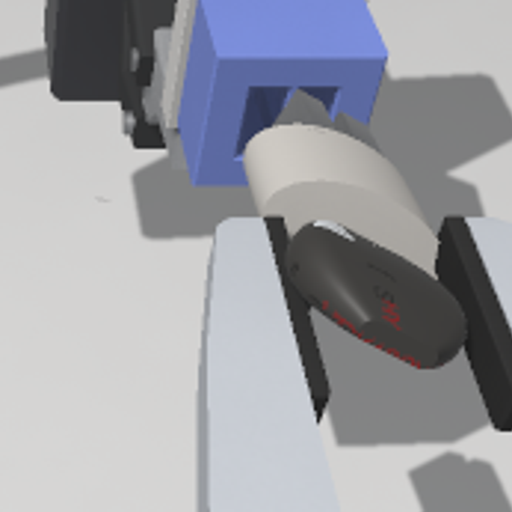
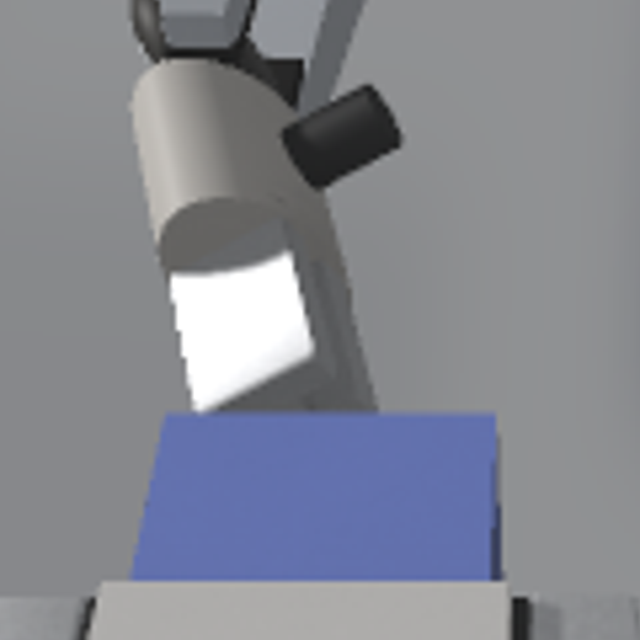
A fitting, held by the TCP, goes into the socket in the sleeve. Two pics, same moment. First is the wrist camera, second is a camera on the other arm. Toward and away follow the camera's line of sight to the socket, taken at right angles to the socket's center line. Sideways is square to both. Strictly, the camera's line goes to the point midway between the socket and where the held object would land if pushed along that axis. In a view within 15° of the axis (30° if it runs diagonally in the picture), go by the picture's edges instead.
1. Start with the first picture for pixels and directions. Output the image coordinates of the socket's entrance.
[286, 124]

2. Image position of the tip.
[308, 138]

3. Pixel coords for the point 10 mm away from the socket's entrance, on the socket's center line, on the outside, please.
[300, 166]

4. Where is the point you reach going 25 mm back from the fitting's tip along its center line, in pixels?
[341, 214]

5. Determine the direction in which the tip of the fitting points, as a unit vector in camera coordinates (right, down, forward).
[0.10, -0.45, 0.89]

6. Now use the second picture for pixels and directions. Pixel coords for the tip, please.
[290, 415]

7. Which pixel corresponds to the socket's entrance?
[344, 513]

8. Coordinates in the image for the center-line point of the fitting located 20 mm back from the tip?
[250, 243]

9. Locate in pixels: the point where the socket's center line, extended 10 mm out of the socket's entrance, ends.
[355, 419]

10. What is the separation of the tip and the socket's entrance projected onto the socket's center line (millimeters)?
10

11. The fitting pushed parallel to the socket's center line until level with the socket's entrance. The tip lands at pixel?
[276, 512]

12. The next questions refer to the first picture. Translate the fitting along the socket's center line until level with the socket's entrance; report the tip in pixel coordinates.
[293, 94]

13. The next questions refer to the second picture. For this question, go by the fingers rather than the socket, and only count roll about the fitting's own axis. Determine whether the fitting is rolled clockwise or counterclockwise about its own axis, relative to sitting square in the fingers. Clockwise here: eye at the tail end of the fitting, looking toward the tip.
clockwise

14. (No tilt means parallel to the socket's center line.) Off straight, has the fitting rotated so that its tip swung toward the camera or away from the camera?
Away from the camera

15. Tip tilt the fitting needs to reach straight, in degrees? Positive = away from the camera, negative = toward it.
-2.9°

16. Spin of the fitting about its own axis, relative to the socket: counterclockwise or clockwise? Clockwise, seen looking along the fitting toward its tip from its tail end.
clockwise

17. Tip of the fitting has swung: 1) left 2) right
2

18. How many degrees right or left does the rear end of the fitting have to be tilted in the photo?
16.9° right.

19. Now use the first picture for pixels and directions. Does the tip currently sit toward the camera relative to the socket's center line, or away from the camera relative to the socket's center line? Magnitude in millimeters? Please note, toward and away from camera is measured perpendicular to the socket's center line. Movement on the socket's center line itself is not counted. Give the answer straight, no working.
5 mm toward
